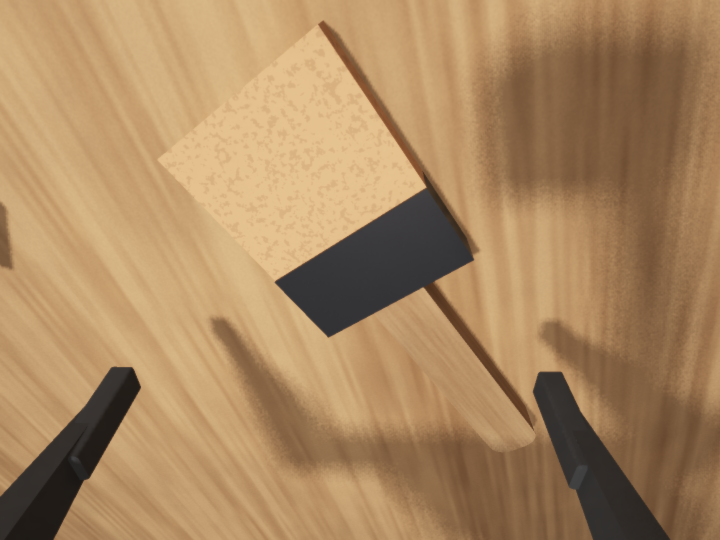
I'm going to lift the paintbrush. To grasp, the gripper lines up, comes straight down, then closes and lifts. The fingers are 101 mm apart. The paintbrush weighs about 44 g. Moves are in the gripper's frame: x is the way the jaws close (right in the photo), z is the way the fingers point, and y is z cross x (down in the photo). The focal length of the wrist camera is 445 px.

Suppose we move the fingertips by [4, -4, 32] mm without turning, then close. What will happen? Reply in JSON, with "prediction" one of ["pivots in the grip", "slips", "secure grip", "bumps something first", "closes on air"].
{"prediction": "secure grip"}

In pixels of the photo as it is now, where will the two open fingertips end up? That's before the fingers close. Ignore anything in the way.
[194, 289] and [520, 291]

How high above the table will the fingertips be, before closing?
8 mm
